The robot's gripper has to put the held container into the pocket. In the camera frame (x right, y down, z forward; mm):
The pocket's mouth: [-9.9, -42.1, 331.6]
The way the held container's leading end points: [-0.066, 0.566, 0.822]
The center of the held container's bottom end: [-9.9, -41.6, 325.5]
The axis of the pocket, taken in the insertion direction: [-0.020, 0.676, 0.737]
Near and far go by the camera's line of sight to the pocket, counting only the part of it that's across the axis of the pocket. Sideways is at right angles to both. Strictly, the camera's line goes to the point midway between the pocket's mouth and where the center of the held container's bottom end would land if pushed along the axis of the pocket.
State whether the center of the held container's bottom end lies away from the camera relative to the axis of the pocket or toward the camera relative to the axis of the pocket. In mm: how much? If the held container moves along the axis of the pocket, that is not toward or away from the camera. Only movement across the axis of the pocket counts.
toward, 4.4 mm

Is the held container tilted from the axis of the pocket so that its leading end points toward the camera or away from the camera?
away

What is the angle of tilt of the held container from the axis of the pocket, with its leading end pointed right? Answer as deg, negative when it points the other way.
-3
